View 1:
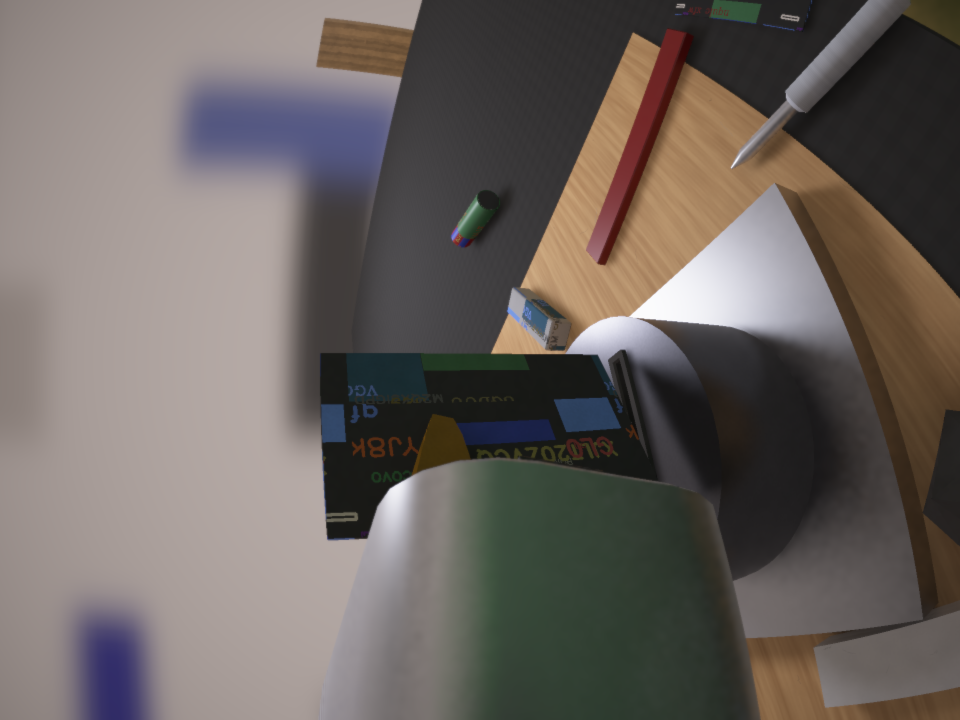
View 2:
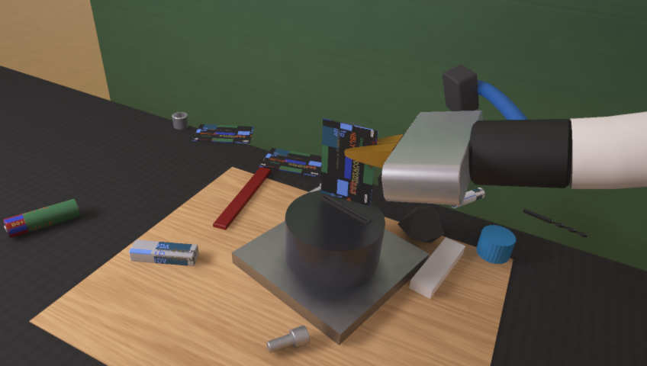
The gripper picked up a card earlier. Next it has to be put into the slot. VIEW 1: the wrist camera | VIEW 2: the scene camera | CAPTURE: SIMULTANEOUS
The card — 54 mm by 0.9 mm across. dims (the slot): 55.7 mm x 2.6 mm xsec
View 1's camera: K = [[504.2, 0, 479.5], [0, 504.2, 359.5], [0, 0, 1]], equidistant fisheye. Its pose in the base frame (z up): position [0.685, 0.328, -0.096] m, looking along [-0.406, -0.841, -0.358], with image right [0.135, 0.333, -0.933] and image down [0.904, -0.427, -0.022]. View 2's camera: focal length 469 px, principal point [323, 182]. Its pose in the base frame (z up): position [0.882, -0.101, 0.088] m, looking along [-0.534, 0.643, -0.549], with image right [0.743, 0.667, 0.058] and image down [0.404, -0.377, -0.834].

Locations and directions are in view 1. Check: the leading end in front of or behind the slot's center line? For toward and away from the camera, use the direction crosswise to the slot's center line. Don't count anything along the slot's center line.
In front
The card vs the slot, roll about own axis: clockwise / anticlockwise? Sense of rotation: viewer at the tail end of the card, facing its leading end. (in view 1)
Anticlockwise
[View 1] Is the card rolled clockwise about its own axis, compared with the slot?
No
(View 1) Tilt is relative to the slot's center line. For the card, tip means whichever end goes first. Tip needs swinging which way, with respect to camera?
Away from the camera.
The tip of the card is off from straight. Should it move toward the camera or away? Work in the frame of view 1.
away
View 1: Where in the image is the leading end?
[630, 421]
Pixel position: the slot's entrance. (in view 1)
[636, 445]
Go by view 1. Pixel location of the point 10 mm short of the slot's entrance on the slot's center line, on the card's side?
[610, 447]
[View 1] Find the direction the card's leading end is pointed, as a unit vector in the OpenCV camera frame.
[0.95, 0.00, 0.32]
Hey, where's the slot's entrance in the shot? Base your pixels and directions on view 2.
[345, 208]
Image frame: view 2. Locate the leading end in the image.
[345, 199]
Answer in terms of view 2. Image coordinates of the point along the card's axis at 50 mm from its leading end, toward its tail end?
[347, 157]
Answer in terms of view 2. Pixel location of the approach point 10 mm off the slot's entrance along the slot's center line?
[346, 200]
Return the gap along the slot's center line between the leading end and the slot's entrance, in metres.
0.005 m
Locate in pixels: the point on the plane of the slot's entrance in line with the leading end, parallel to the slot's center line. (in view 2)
[344, 203]
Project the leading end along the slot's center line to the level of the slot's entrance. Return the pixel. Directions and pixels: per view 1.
[643, 420]
